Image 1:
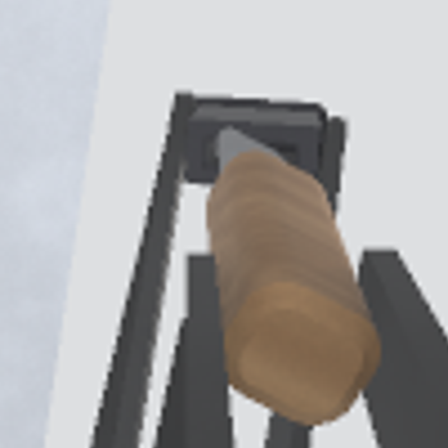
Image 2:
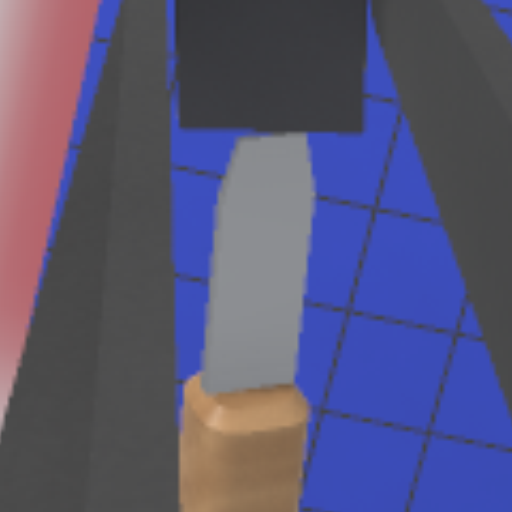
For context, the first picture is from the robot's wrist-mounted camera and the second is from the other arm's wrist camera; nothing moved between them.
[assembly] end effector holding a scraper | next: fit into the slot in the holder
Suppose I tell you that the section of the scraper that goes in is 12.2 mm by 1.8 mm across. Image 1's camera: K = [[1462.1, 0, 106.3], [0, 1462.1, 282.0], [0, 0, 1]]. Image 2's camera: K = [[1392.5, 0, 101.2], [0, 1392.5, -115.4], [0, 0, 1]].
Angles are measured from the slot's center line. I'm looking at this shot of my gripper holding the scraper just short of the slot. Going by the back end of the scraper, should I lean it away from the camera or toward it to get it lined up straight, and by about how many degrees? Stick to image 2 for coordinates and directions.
Away from the camera, 6°
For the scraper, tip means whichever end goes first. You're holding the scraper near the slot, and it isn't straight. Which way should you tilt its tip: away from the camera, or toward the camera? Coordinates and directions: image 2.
toward
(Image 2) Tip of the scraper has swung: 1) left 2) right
2
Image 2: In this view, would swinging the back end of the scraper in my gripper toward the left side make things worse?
Yes
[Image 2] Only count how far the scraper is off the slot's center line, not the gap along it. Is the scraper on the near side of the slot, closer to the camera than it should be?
No
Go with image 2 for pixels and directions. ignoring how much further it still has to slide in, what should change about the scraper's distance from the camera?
make it closer
